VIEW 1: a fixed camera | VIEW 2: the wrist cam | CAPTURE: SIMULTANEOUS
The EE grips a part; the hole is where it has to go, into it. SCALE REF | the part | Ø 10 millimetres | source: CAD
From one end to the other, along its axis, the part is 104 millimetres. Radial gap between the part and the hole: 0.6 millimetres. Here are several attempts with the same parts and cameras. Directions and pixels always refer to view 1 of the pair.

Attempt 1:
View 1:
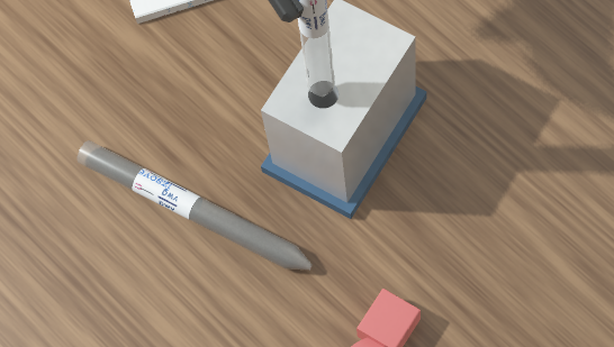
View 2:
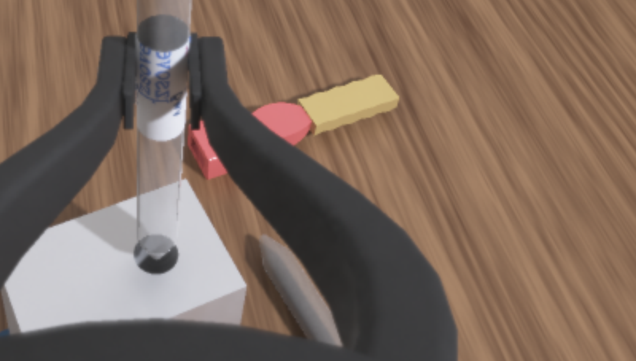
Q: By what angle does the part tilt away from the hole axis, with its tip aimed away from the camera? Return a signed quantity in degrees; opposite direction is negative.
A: 0

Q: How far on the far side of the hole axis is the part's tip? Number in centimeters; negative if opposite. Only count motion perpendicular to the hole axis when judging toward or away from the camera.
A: +0.03

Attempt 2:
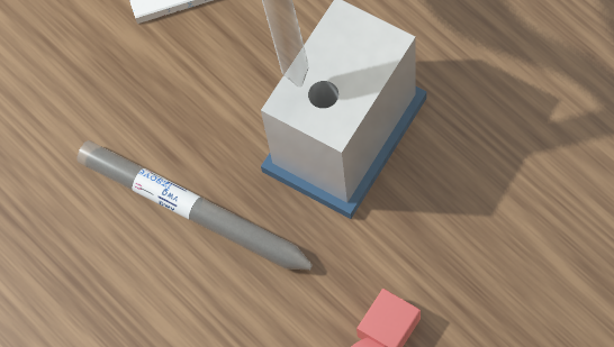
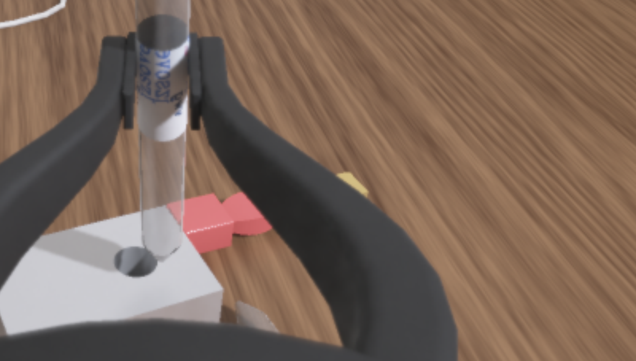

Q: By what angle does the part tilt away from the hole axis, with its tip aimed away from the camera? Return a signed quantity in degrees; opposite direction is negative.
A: -16

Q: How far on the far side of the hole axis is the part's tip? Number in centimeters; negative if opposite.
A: +0.20
